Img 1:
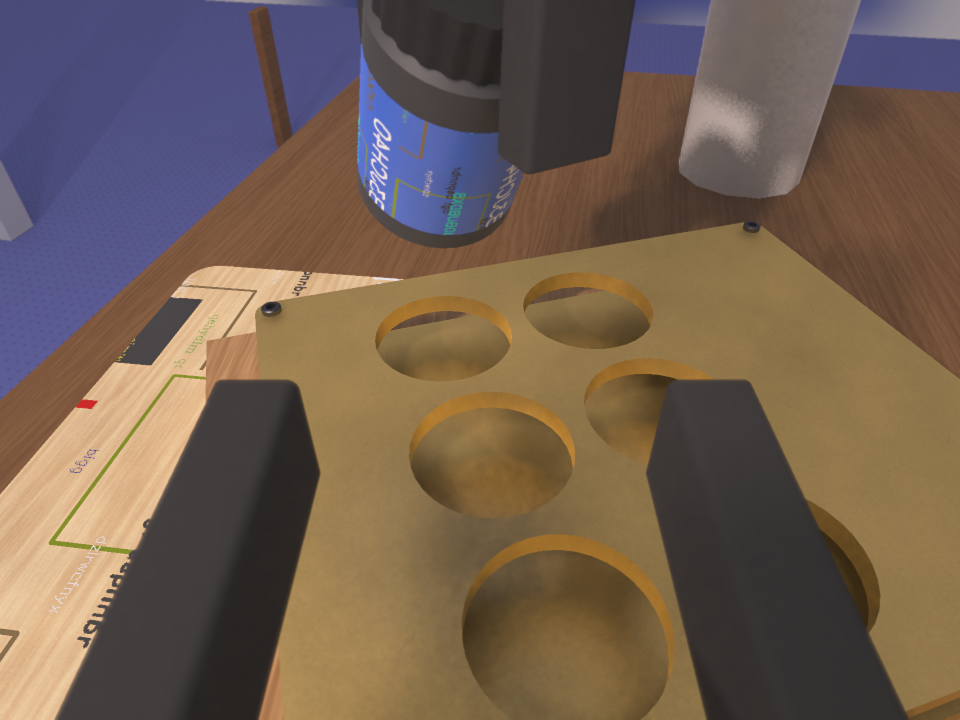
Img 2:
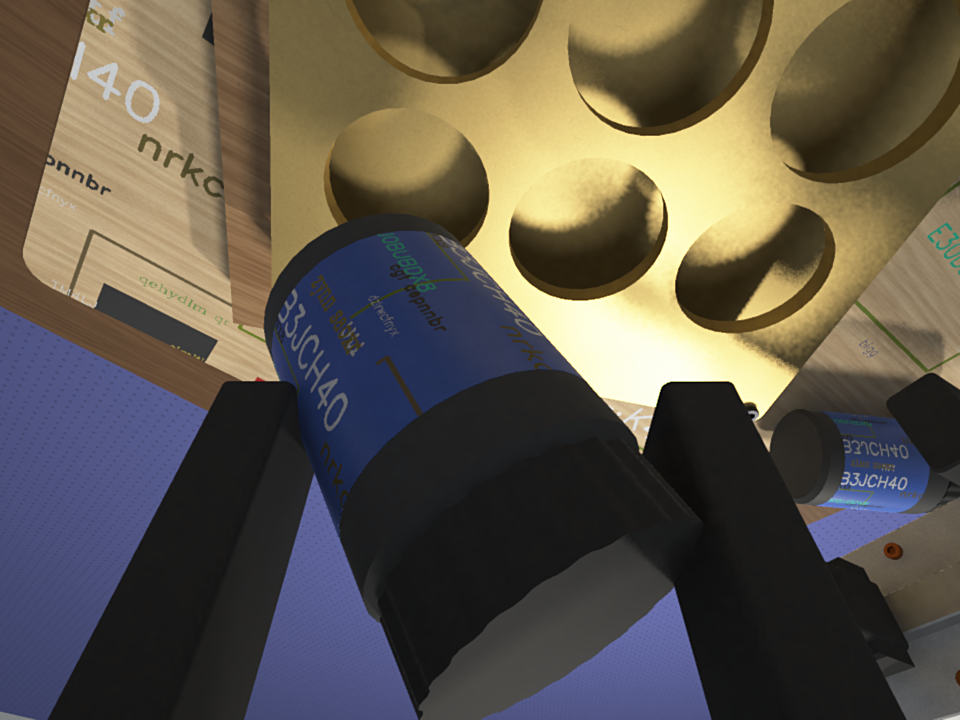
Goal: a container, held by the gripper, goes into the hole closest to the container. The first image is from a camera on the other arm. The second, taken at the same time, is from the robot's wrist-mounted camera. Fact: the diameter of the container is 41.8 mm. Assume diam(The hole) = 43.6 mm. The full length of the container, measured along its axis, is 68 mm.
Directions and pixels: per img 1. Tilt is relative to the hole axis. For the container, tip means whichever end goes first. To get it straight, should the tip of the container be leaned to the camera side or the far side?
Lean it 28° to the camera side.
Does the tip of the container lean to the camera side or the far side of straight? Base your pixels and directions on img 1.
It leans to the far side, by 28°.
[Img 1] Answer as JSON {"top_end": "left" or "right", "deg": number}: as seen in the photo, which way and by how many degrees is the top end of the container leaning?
{"top_end": "right", "deg": 9}
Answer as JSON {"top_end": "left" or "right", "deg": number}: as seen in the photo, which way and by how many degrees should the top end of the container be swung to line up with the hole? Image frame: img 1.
{"top_end": "left", "deg": 9}
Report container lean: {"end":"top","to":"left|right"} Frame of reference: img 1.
{"end":"top","to":"right"}
